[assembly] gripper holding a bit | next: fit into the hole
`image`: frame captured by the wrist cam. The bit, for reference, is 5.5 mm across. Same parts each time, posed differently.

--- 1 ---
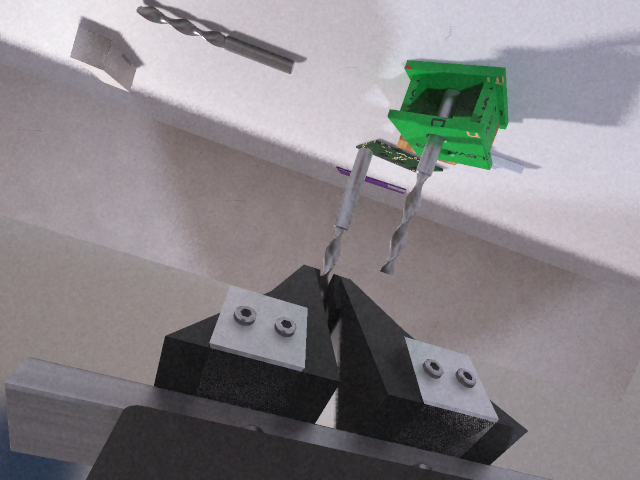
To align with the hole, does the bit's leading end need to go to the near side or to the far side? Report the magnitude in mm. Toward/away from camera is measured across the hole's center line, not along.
12.9 mm to the far side
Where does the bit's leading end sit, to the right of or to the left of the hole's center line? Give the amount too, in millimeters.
27.1 mm left
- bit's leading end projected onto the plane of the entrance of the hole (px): (376, 121)
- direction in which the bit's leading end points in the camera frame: [0.31, -0.95, 0.04]
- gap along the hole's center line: 10.7 mm

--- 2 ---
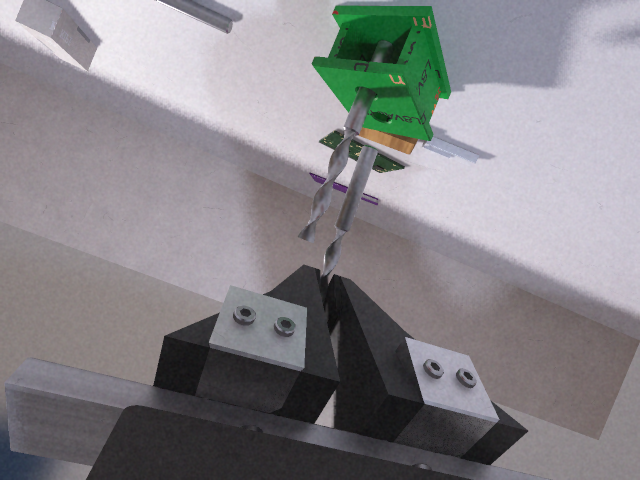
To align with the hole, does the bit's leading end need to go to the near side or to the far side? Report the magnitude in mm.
3.6 mm to the far side
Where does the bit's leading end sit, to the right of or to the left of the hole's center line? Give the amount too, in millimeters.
0.5 mm right
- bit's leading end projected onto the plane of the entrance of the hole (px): (384, 114)
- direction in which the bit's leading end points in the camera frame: [0.33, -0.94, -0.08]
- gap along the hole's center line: 12.1 mm

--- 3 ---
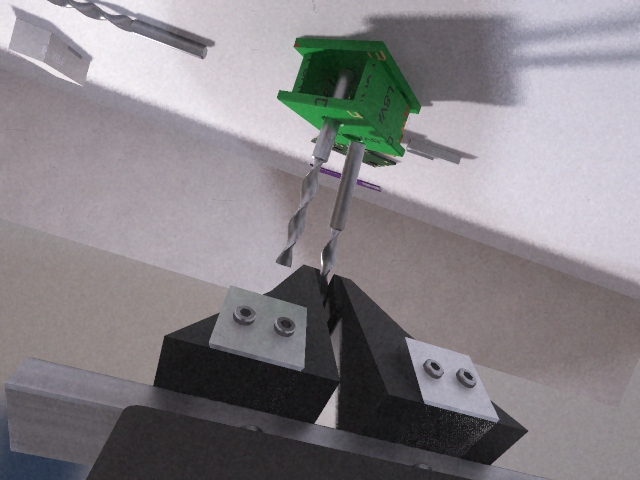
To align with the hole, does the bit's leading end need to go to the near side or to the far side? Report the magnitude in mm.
11.7 mm to the far side
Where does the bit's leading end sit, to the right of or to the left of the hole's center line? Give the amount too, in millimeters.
2.2 mm right
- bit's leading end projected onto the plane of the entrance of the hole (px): (361, 132)
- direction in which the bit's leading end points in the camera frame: [0.24, -0.96, -0.17]
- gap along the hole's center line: 3.1 mm

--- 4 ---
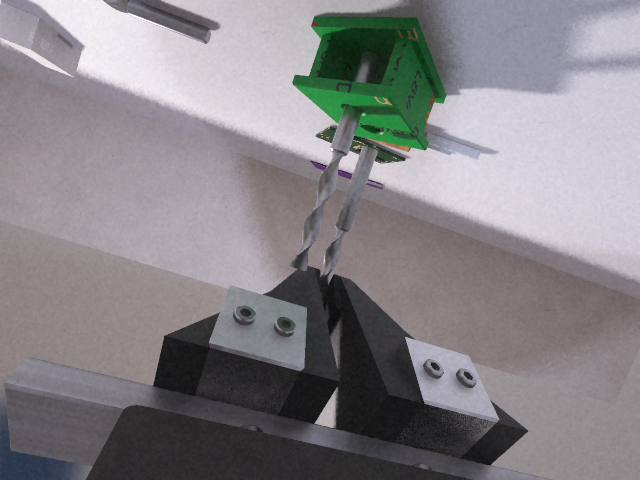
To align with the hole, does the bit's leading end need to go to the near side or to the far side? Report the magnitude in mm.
3.1 mm to the near side
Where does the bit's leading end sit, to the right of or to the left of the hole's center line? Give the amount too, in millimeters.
1.5 mm right
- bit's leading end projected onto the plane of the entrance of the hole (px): (375, 133)
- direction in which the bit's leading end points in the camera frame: [0.33, -0.94, -0.08]
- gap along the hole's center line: 5.0 mm

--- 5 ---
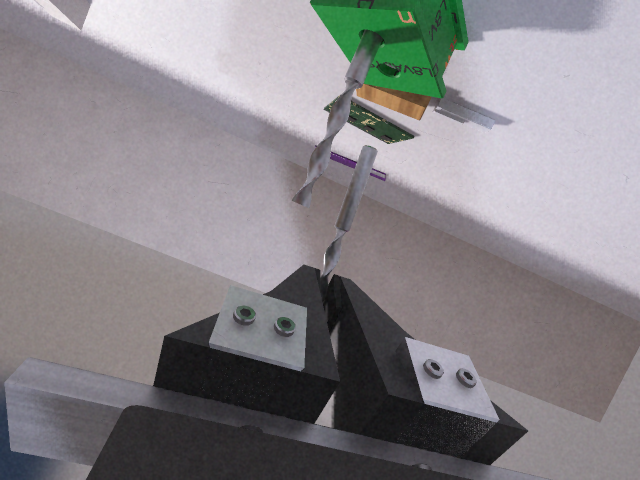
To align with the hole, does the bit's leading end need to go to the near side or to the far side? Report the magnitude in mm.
7.7 mm to the near side
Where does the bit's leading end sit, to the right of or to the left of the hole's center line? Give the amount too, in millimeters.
4.7 mm right
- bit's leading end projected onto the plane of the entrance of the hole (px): (397, 86)
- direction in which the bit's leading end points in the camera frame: [0.33, -0.94, -0.08]
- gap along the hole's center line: 22.2 mm

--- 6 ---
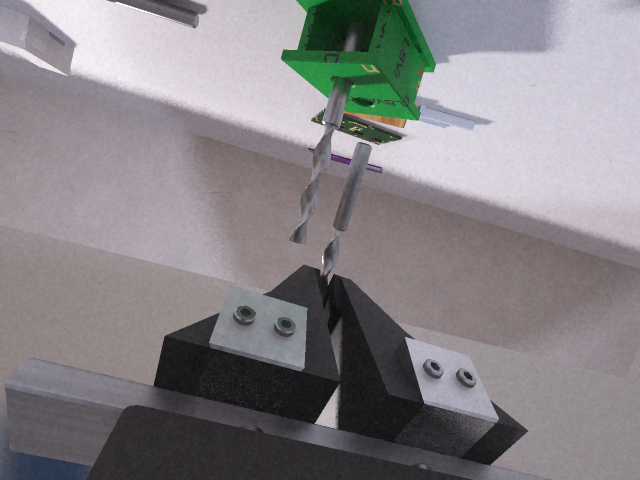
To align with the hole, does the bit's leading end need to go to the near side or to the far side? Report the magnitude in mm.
2.0 mm to the far side
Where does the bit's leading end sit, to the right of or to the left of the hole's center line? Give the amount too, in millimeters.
4.2 mm right
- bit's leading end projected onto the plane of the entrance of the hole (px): (376, 104)
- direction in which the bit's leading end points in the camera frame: [0.28, -0.95, -0.15]
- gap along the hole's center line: 13.2 mm

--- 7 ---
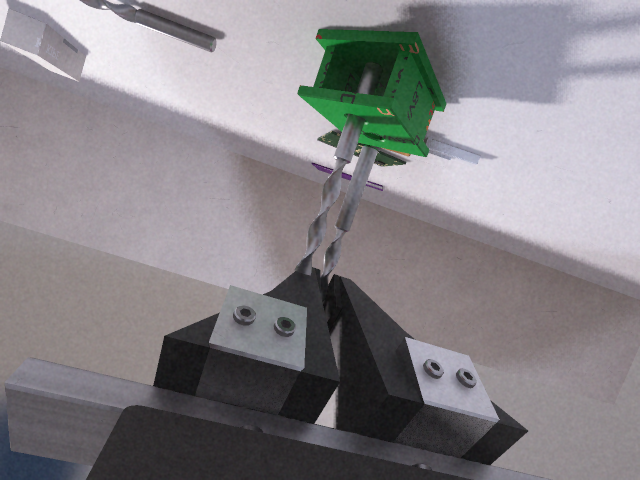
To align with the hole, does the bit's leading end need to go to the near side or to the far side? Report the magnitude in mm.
0.0 mm
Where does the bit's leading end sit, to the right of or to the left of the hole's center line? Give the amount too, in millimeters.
0.0 mm
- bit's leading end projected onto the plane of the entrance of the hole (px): (374, 137)
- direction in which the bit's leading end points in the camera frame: [0.33, -0.94, -0.08]
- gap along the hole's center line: 3.7 mm

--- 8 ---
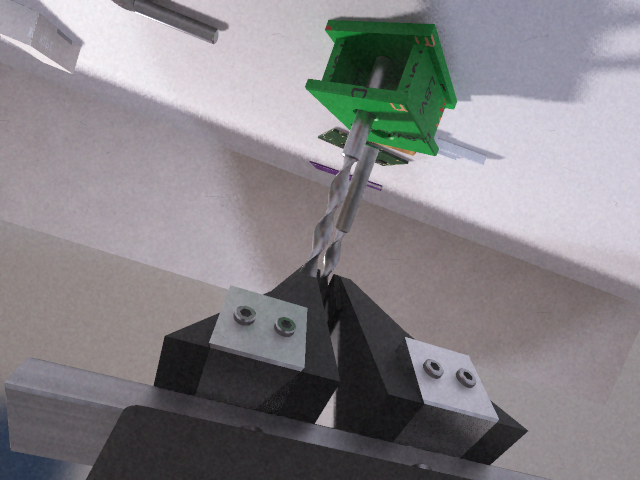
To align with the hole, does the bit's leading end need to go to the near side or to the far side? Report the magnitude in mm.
0.3 mm to the far side
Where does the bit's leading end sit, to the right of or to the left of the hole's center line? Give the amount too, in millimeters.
2.1 mm left
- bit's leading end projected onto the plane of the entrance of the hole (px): (376, 132)
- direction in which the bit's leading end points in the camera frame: [0.33, -0.93, -0.16]
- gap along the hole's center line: 4.7 mm
